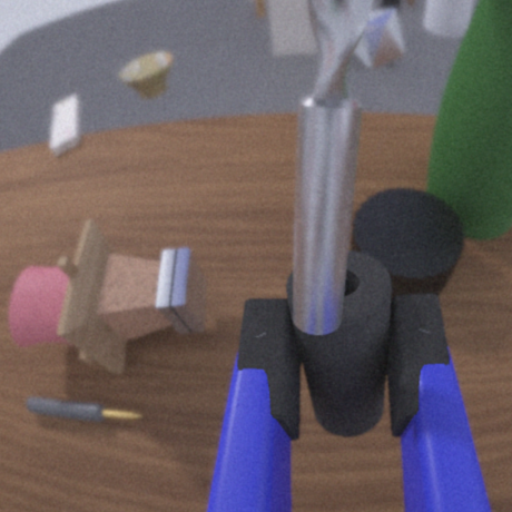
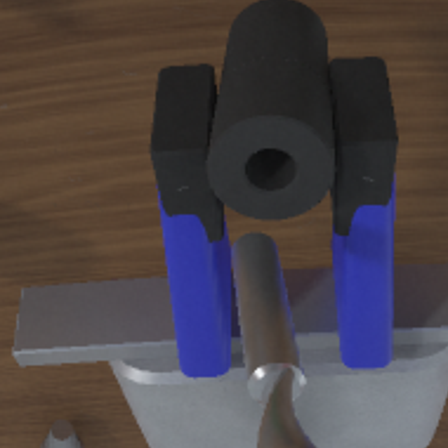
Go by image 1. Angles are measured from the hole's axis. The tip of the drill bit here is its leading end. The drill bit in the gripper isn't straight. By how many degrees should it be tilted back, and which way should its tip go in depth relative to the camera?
6.7°, tip away from the camera
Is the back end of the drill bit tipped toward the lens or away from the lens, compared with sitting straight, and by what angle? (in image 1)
Away from the lens, 6.7°
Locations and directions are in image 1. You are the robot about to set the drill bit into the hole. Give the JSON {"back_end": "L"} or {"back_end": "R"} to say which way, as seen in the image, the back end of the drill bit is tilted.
{"back_end": "R"}
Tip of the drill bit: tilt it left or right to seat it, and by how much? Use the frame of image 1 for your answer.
Right by 8.1°
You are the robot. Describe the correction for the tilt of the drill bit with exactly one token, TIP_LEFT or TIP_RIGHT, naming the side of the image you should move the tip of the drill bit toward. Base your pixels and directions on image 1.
TIP_RIGHT
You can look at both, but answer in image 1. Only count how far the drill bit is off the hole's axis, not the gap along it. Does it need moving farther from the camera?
Yes.
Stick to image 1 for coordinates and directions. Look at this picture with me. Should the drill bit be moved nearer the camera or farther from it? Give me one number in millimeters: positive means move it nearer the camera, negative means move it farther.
-11.0 mm
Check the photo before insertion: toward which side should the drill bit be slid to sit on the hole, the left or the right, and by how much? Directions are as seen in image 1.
The right, 3.8 mm
